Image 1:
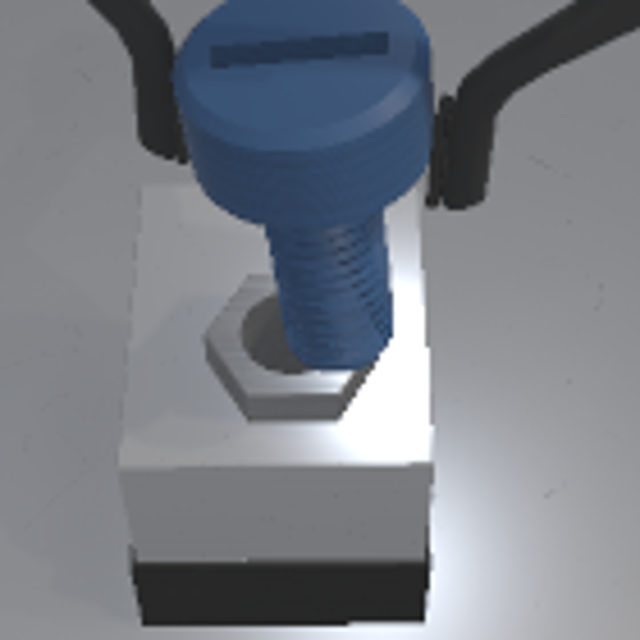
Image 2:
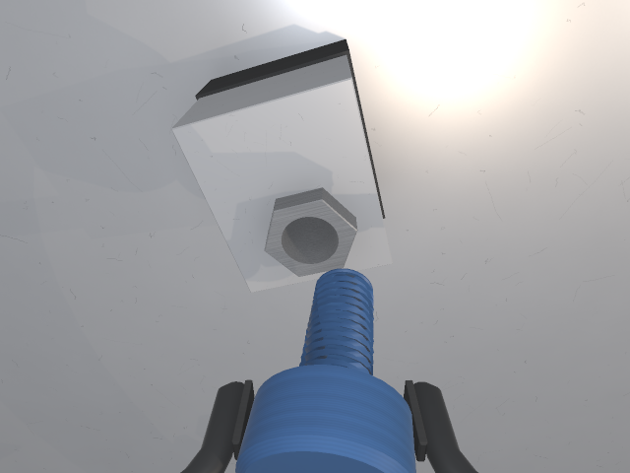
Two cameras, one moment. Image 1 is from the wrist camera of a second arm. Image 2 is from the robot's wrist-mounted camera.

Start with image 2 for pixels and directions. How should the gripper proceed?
Swing the held object's back end 6° right, pivoting on its tip. Move the held object 11.7 mm left and 9.5 mm closer to the camera. Then slide it straight in.

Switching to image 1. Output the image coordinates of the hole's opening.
x=293, y=332

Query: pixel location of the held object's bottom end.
x=341, y=333

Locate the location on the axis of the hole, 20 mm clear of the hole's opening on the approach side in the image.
x=290, y=263

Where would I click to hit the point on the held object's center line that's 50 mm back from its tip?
x=309, y=123

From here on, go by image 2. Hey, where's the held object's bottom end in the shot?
x=344, y=290

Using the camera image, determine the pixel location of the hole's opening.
x=309, y=241

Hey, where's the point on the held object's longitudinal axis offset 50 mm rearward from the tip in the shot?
x=329, y=431

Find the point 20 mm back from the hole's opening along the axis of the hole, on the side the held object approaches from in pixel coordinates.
x=308, y=277

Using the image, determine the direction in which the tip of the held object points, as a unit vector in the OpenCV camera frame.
[0.13, -0.55, 0.82]

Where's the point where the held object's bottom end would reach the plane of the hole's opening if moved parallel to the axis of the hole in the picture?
x=342, y=262

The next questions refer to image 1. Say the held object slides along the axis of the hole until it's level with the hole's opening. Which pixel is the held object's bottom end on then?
x=340, y=382

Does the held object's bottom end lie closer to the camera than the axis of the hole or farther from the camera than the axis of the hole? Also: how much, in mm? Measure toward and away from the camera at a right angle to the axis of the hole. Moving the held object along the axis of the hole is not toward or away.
Closer, 12.1 mm

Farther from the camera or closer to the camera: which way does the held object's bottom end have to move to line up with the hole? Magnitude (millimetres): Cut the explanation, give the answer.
Farther, 12.1 mm
